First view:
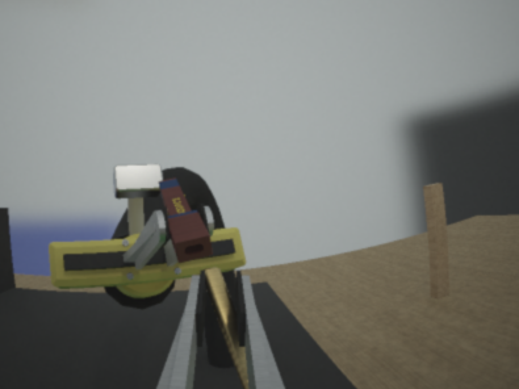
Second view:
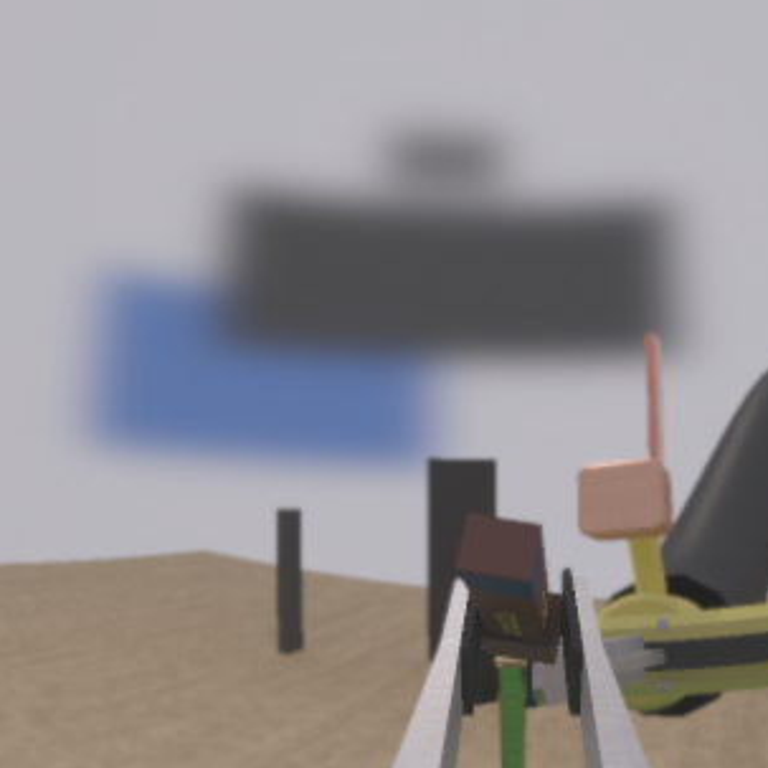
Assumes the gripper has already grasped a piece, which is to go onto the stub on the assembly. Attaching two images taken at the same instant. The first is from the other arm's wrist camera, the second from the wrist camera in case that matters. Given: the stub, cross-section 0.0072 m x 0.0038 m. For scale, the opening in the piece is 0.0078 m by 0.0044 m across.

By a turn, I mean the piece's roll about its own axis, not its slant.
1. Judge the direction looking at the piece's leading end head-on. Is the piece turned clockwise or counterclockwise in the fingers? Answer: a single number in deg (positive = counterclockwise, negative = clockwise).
11

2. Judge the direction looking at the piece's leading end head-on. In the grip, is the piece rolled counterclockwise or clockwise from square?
Counterclockwise

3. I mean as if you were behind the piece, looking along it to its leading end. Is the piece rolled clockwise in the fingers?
Yes
